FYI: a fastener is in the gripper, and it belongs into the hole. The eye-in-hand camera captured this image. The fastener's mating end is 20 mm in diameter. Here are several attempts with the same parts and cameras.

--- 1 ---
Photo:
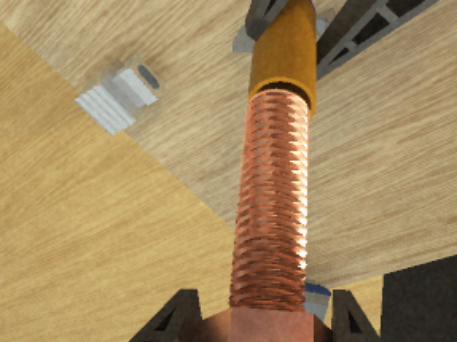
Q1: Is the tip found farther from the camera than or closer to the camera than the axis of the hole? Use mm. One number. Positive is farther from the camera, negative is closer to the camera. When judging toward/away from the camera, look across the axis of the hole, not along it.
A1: -9.5

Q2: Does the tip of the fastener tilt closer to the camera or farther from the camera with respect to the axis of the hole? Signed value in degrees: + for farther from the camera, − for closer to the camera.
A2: -6
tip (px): [277, 110]
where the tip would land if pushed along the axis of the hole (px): [279, 82]

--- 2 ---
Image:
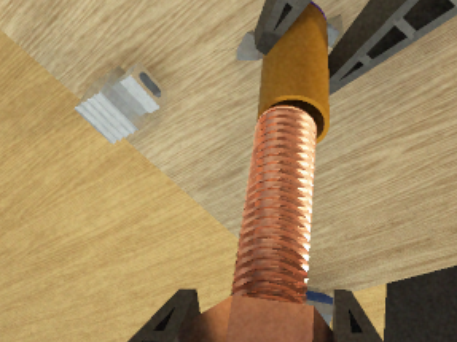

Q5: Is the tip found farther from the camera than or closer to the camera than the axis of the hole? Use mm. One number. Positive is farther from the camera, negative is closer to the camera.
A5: +1.0

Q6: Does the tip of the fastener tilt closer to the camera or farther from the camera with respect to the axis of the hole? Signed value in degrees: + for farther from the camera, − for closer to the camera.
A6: +1
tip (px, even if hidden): [286, 127]
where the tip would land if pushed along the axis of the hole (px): [286, 126]

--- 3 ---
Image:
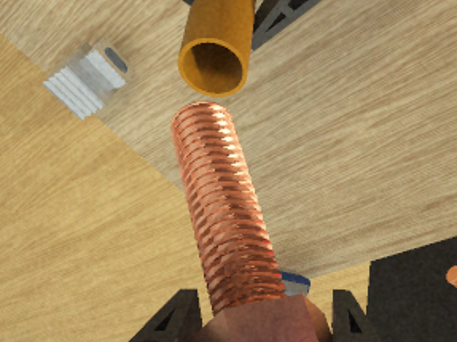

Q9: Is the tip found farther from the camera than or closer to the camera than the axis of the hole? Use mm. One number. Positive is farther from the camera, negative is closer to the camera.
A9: +1.7
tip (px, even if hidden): [201, 123]
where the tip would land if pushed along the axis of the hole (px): [210, 73]

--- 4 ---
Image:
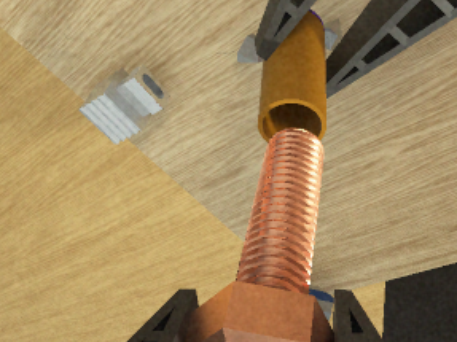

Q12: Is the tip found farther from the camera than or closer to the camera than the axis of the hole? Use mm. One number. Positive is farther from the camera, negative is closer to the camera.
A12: +4.2

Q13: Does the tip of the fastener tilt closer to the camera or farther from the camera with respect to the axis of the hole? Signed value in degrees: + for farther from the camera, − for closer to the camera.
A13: +10
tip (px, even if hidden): [295, 150]
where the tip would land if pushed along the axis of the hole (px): [295, 135]
